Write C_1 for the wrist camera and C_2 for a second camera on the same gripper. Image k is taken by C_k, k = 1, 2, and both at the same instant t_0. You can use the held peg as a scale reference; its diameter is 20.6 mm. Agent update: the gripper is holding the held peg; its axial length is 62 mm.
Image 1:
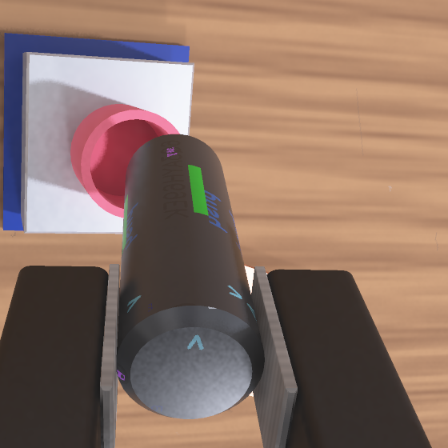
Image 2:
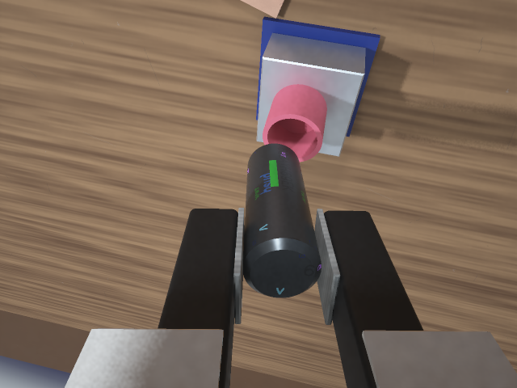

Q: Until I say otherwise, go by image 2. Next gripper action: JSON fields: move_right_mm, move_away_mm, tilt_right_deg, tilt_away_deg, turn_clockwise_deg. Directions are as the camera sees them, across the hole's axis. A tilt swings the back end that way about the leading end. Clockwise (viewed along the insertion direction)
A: {"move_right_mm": 4.8, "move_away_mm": -0.9, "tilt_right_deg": -9, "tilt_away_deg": 18, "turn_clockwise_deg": 0}
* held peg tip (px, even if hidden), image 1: (174, 175)
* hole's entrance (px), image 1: (135, 165)
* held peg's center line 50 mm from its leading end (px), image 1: (186, 319)
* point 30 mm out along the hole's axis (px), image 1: (165, 187)
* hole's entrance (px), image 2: (292, 139)
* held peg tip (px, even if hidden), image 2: (273, 165)
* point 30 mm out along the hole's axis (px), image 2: (280, 189)
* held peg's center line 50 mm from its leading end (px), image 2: (279, 244)
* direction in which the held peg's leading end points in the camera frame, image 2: [-0.01, -0.52, 0.85]
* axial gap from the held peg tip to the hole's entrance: 17.2 mm
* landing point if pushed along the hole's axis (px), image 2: (280, 138)
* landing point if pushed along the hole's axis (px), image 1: (155, 164)
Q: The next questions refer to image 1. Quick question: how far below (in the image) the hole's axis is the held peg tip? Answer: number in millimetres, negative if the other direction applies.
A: -0.2
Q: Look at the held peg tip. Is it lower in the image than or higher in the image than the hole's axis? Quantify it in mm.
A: higher, 0.2 mm
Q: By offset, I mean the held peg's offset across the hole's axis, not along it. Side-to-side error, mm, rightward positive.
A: 4.9 mm
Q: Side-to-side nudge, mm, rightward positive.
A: -4.9 mm
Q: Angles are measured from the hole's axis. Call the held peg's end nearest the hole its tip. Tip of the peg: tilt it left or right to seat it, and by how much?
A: Left by 12°
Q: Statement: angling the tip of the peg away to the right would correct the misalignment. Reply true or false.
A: false
